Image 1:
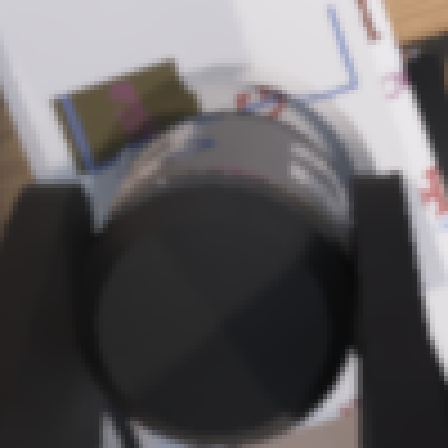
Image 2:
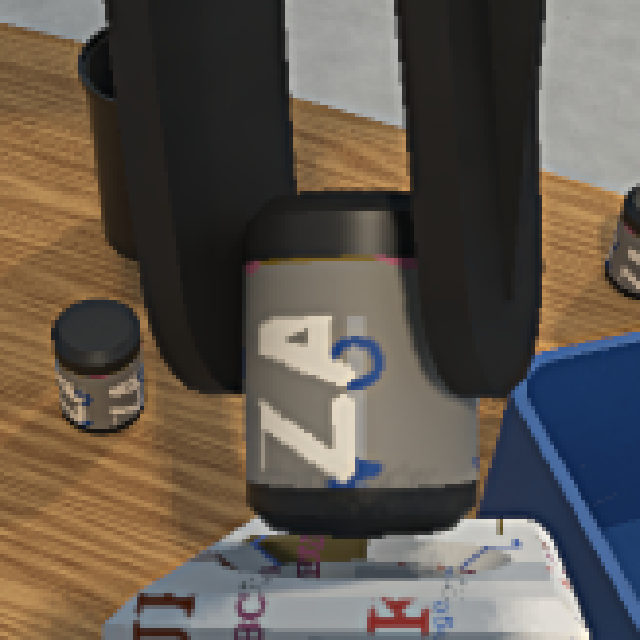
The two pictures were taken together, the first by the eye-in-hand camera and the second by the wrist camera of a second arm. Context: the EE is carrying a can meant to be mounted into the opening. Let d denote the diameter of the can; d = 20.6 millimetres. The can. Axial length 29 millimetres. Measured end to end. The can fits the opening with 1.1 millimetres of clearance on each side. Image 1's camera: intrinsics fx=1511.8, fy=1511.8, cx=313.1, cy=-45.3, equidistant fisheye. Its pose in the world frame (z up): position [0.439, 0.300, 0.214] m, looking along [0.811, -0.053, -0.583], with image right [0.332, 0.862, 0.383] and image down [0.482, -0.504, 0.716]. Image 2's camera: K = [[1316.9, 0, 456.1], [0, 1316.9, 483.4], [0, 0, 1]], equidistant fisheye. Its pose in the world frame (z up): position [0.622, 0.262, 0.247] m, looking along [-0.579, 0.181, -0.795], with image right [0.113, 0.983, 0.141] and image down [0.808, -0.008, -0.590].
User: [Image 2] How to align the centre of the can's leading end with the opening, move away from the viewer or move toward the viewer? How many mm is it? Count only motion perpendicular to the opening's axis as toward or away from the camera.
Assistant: 0.1 mm away

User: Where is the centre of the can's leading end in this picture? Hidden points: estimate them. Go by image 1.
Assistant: (234, 217)

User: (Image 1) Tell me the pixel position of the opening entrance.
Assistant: (235, 208)

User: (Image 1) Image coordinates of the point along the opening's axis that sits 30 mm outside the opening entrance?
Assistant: (215, 319)

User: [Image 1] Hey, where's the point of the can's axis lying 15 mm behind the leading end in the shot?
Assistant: (224, 269)

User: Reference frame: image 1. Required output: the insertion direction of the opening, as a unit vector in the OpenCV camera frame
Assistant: [0.00, -0.11, 0.99]

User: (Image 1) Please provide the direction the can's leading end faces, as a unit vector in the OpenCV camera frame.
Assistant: [0.00, -0.11, 0.99]

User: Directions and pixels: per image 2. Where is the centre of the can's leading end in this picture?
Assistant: (362, 526)

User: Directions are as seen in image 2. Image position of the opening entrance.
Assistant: (362, 556)

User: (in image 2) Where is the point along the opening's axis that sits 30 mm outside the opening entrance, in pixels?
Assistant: (363, 220)

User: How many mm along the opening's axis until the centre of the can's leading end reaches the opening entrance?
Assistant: 2.8 mm

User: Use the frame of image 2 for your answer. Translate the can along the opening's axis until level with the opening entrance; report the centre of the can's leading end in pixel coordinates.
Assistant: (362, 556)

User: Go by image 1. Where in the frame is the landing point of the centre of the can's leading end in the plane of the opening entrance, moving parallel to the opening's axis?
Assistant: (235, 209)
